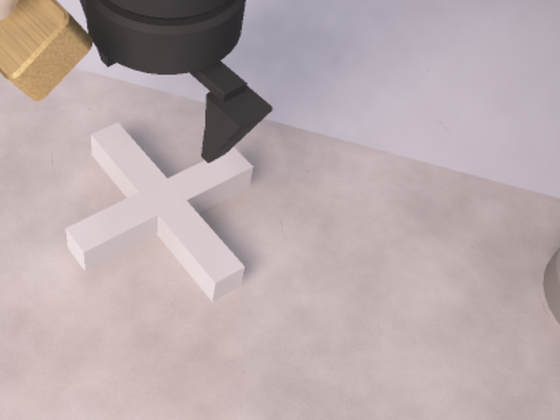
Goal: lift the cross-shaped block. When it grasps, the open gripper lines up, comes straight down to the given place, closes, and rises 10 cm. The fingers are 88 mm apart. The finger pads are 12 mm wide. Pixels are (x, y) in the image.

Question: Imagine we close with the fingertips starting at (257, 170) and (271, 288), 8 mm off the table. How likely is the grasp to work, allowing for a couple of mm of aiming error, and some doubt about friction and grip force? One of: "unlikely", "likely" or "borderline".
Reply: unlikely
